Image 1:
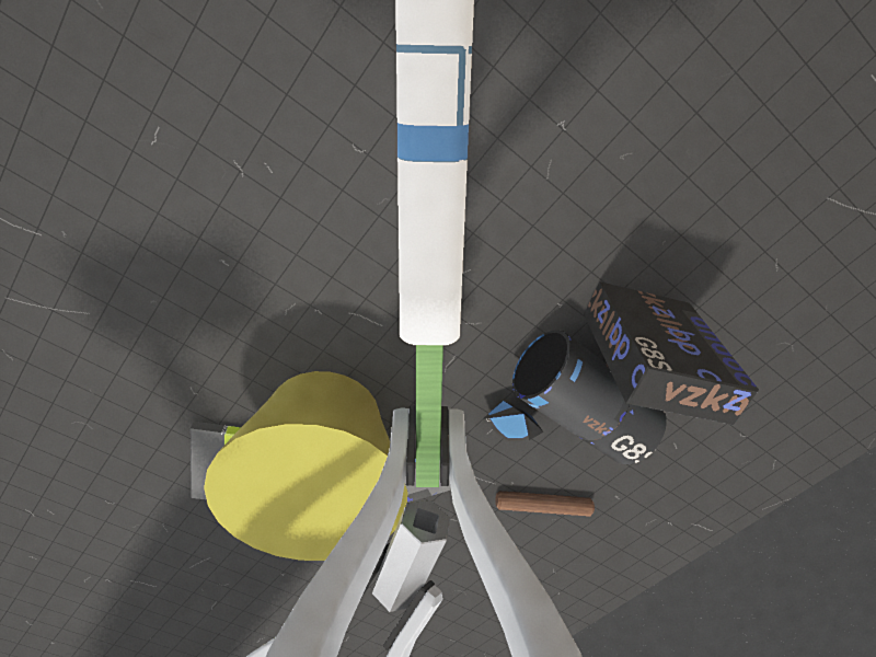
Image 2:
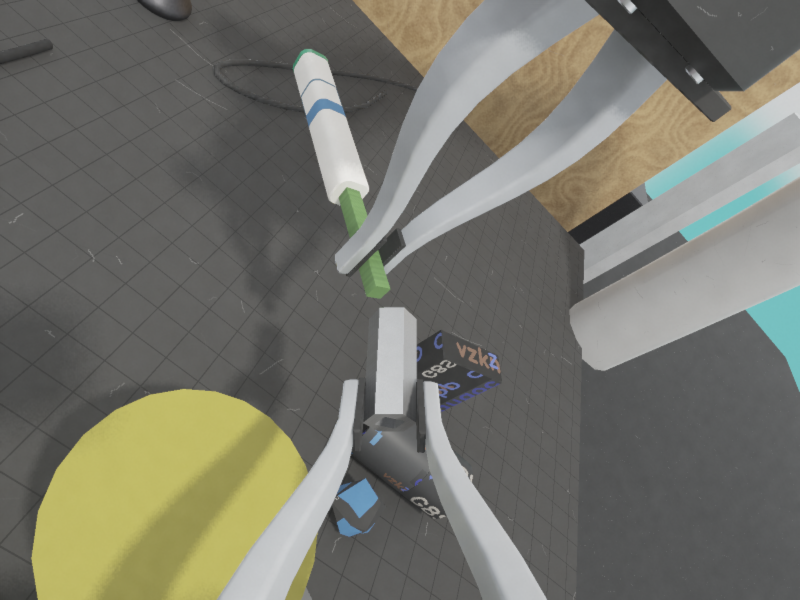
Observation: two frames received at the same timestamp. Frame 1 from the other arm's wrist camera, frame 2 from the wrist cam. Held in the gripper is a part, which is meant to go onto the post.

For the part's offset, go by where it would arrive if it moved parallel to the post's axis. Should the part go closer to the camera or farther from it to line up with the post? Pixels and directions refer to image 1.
Farther
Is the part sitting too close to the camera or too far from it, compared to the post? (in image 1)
Too close
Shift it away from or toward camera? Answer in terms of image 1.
Away
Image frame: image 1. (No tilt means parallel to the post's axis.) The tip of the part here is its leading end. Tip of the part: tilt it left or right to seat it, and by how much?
Left by 15.3°
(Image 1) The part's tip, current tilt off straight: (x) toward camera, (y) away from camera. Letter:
x
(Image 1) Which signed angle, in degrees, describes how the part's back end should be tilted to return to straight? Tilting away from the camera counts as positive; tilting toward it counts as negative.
-7.2°
